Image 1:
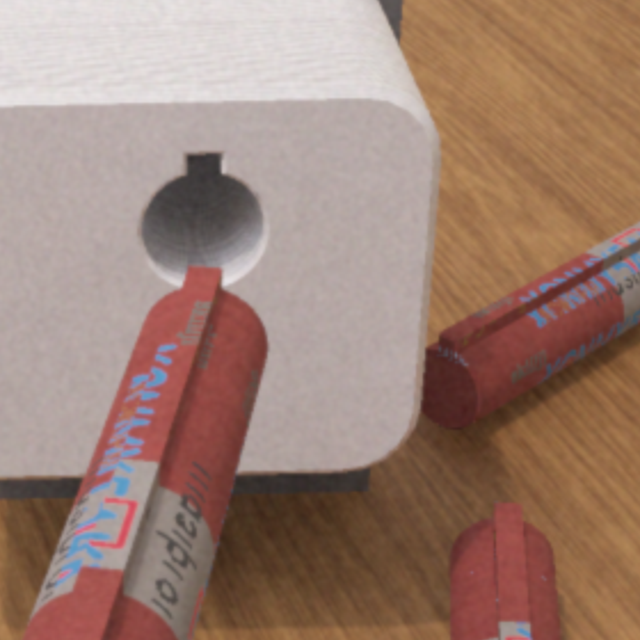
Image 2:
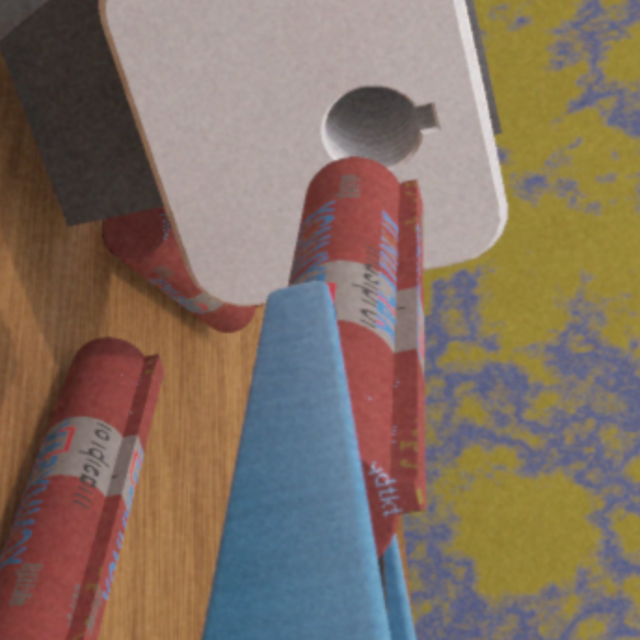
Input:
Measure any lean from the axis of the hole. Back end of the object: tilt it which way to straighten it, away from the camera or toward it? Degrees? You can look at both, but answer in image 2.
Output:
Away from the camera, 13°
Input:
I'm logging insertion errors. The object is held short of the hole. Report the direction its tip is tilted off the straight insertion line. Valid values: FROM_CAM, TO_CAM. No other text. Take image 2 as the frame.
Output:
FROM_CAM
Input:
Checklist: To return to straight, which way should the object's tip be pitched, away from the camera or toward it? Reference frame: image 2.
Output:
The tip should be pitched 13° toward the camera.
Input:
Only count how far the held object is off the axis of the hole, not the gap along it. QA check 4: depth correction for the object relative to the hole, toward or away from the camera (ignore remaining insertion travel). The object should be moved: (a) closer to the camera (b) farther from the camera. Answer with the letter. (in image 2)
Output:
b
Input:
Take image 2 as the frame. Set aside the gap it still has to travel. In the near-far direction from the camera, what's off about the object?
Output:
It's too near the camera.
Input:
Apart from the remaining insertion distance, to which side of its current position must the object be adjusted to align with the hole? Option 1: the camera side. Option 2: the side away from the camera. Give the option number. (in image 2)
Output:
2
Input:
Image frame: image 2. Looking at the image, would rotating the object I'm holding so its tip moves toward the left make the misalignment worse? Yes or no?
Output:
No
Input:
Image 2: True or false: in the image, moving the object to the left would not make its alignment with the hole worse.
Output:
False
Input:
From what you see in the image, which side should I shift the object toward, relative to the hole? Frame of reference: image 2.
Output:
The right
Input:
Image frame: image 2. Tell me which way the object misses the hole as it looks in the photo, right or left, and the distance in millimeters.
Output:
Left, 3.3 millimeters
